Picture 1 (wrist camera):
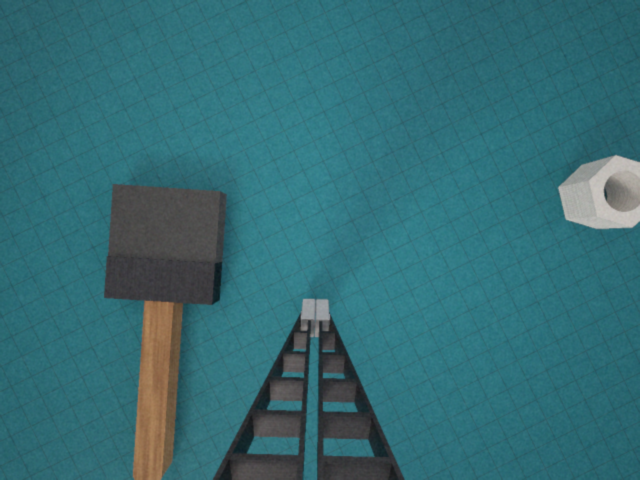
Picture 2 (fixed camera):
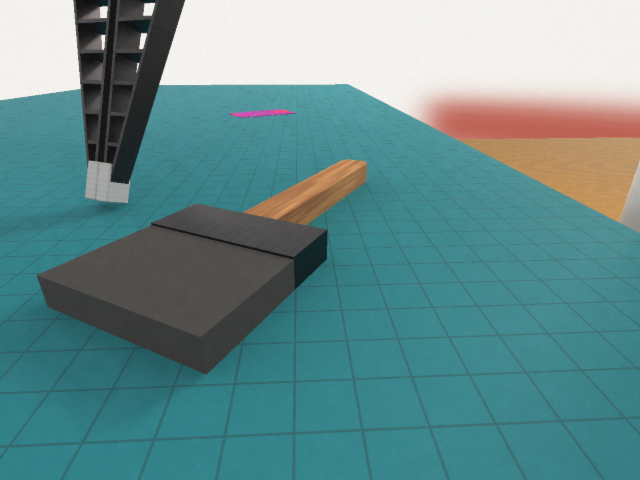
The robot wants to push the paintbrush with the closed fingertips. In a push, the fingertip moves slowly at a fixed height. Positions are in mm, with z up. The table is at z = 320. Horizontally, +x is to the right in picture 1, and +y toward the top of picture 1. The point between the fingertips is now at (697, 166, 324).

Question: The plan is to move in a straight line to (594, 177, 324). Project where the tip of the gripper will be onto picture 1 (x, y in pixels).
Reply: (157, 291)

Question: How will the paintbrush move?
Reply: It slides along with almost no turn.
